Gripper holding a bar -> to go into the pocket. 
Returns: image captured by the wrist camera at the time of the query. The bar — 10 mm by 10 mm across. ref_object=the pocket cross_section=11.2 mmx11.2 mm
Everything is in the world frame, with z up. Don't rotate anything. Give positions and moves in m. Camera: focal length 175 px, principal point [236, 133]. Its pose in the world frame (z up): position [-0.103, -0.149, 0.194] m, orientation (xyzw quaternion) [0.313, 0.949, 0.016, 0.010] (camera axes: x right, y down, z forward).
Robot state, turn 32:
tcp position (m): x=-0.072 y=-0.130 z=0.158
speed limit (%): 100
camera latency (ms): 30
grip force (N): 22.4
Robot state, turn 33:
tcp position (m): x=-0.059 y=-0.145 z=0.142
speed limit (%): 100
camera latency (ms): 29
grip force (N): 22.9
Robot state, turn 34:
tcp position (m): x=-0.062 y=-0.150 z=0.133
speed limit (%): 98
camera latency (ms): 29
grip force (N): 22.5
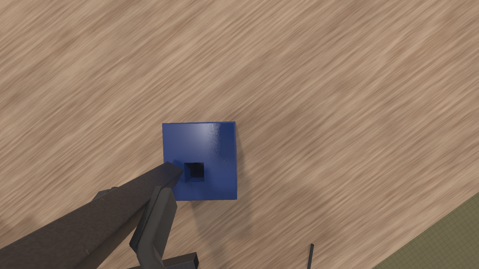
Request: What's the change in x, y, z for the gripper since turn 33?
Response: x=-0.003 y=-0.005 z=-0.009
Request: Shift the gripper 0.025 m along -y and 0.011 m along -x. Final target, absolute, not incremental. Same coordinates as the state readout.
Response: x=-0.073 y=-0.175 z=0.133
